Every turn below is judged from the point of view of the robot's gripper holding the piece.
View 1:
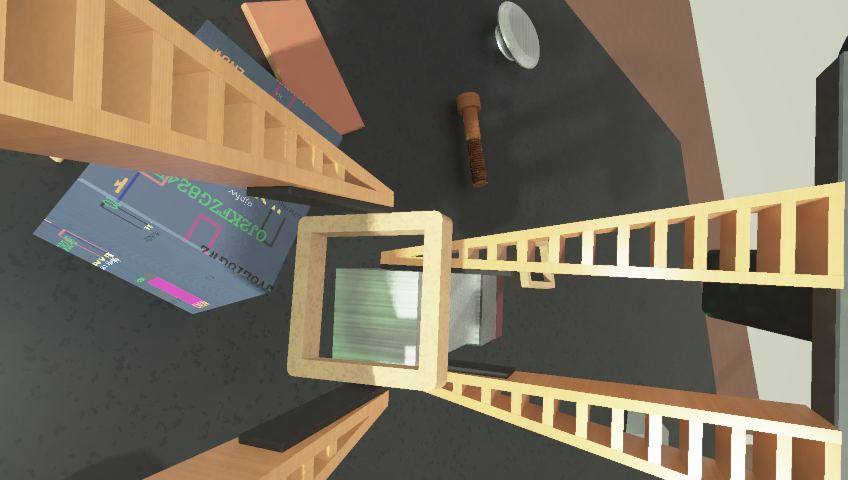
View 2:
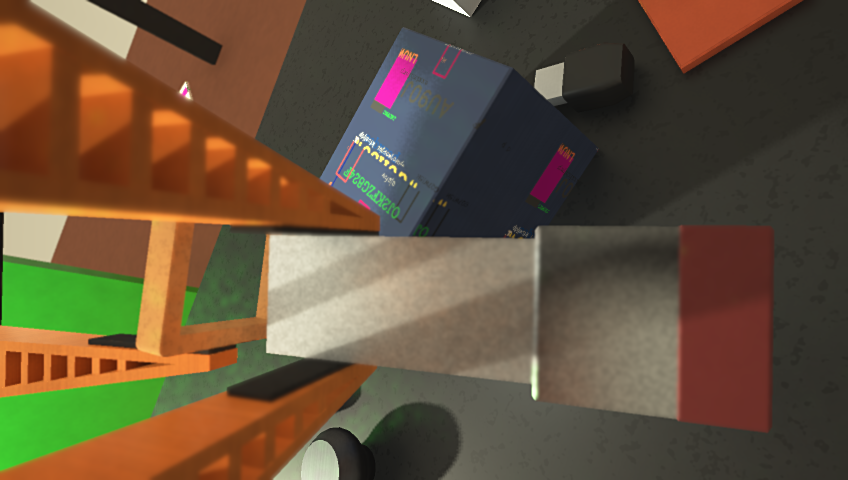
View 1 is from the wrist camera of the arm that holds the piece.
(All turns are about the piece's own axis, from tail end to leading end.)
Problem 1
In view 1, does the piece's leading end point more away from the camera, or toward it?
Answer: Away

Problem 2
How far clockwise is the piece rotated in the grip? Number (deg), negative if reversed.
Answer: -2

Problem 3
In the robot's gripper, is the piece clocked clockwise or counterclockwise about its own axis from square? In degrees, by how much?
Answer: Counterclockwise, 2 degrees
